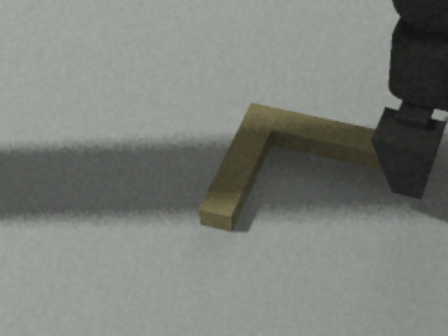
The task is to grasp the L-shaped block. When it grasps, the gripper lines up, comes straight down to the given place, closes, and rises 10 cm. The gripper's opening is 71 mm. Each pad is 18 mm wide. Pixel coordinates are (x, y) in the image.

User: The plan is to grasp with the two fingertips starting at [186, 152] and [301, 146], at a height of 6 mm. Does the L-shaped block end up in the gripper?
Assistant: No
